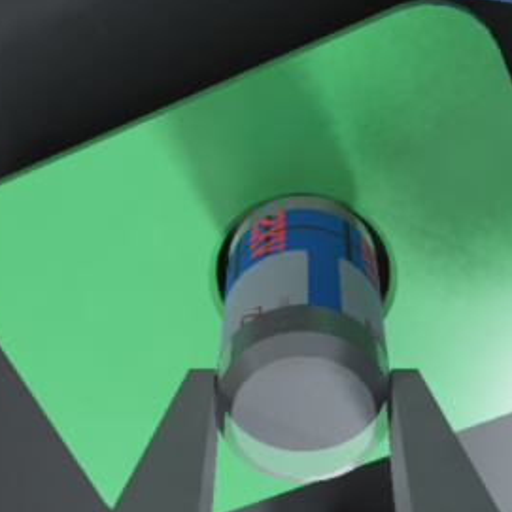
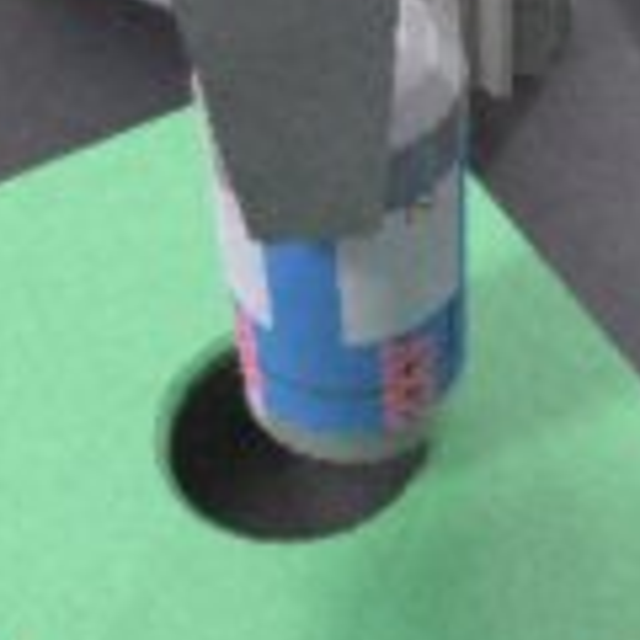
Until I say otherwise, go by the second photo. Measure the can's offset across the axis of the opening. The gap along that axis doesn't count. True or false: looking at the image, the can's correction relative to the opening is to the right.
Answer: False
